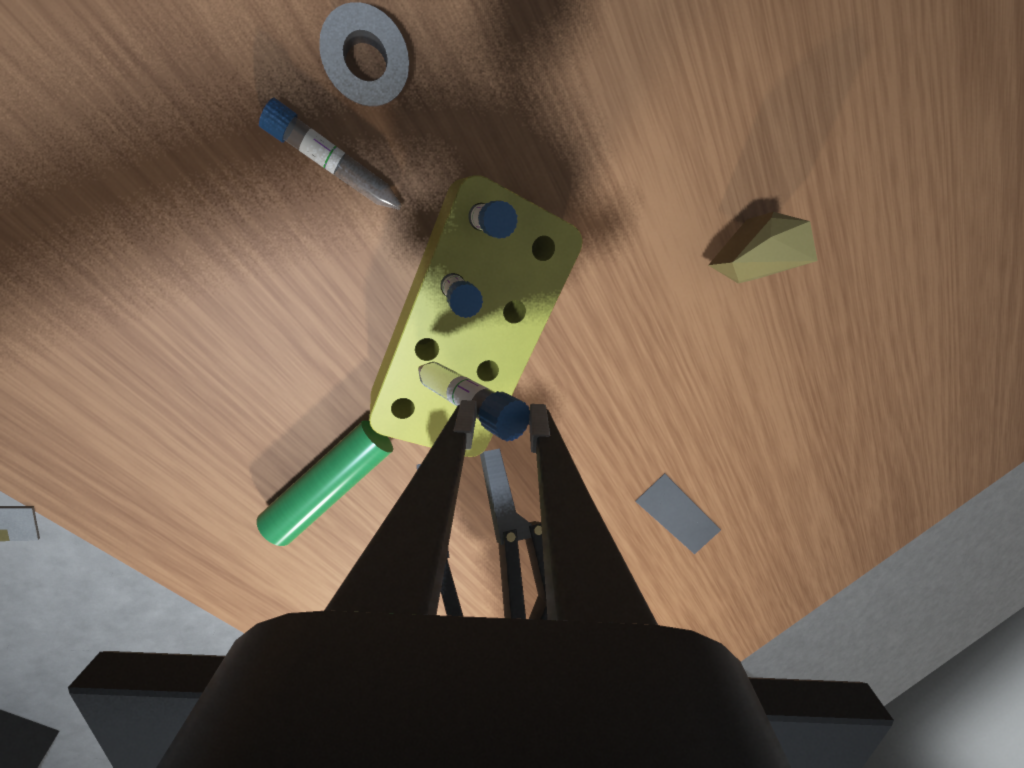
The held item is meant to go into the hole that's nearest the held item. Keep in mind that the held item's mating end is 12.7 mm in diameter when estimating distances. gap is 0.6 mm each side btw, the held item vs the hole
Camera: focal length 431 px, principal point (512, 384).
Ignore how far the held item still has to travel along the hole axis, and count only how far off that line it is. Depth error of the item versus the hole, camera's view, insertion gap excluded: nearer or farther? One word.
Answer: nearer

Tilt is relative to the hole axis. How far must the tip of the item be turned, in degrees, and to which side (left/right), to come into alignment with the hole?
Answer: 22 degrees, right

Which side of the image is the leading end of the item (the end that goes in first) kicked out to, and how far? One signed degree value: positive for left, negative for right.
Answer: 22°

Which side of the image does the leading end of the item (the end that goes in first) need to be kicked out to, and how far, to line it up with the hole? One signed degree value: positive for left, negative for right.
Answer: -22°

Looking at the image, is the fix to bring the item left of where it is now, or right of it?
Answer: The fix is to bring it right.

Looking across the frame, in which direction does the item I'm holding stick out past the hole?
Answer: To the left.
